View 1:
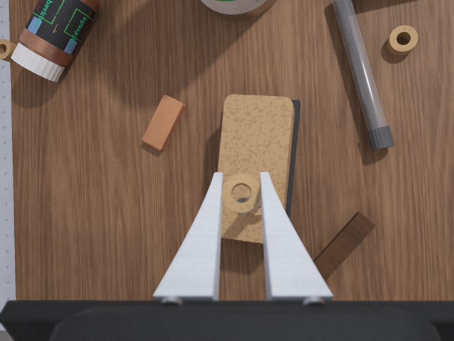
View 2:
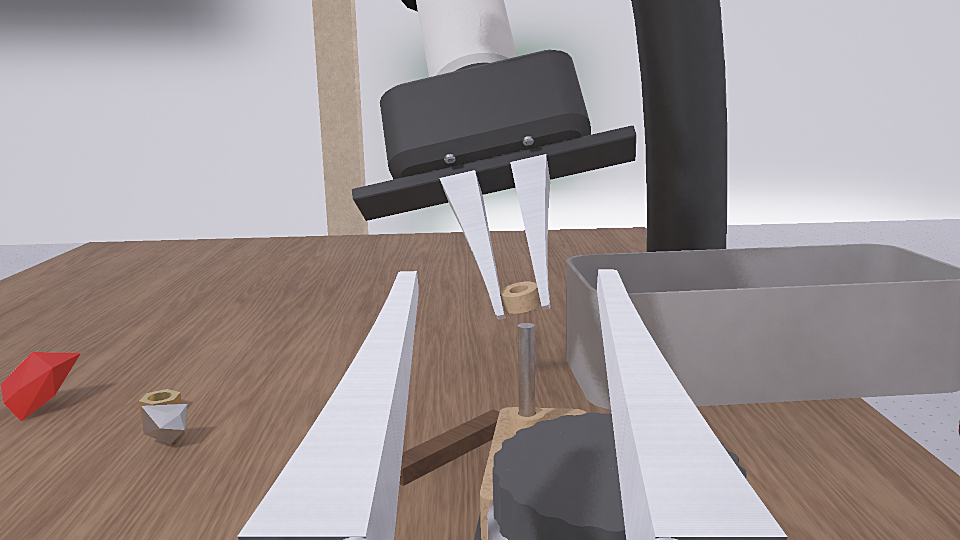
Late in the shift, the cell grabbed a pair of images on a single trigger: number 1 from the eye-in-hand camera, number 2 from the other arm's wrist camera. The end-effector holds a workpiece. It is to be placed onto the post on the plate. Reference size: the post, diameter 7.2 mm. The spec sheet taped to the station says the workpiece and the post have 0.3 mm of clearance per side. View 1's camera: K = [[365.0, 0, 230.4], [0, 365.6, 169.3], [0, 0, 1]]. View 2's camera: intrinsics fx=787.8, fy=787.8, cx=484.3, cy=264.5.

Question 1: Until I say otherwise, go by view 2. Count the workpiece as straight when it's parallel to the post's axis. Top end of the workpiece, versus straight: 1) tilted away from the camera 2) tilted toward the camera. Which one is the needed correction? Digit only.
1

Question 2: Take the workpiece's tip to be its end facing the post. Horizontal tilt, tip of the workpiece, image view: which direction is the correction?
Left

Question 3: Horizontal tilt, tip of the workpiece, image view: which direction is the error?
Right

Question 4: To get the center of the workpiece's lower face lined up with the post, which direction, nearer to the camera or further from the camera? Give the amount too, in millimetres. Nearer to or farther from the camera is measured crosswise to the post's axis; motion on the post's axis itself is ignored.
further, 5.5 mm

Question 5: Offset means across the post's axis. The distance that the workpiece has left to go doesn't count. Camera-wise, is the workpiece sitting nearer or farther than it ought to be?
nearer
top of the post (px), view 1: x=242, y=205
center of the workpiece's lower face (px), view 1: x=241, y=194
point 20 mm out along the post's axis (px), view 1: x=232, y=209
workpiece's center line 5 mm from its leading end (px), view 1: x=241, y=193
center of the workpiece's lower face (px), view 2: x=522, y=306
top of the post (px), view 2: x=526, y=325
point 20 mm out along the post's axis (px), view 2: x=525, y=279
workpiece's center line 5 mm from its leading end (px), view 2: x=520, y=295
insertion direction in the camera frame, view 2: [0.02, 0.97, 0.23]
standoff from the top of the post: 10.0 mm
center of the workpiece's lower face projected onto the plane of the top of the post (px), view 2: x=522, y=329
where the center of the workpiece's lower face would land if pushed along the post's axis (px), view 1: x=246, y=193

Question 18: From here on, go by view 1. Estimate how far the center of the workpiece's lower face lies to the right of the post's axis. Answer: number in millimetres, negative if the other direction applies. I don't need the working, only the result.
+1.5

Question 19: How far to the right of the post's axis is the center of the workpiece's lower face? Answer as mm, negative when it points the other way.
+1.5
